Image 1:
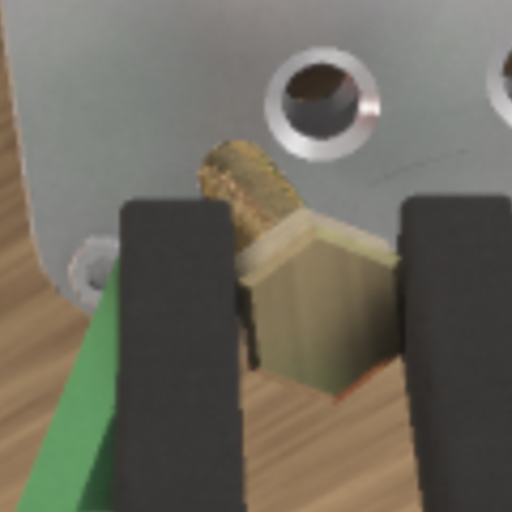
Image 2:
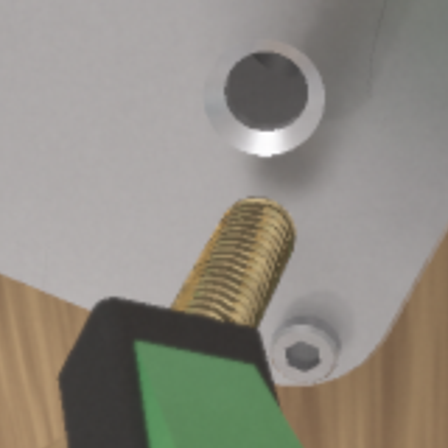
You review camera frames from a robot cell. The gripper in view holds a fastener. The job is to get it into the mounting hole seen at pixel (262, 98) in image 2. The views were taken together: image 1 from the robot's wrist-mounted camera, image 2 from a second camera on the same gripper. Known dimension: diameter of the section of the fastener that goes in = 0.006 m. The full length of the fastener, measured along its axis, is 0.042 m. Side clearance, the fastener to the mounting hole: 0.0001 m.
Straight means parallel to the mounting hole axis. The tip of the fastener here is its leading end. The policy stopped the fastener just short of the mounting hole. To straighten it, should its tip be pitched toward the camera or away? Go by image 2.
Its tip should be pitched toward the camera.

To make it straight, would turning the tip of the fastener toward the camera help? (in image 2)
Yes

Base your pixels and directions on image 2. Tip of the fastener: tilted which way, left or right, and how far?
2° to the right

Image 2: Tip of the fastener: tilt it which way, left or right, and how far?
2° to the left

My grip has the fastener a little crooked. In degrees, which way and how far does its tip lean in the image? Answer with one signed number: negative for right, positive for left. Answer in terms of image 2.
-2°

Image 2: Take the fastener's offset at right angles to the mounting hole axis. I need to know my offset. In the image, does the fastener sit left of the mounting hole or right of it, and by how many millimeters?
Right of it, 3.6 mm

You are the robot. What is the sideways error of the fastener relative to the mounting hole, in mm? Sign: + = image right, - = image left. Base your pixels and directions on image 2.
+3.6 mm

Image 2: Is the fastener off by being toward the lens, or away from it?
Away from the lens, 7.3 mm.

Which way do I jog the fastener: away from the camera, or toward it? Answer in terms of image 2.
toward
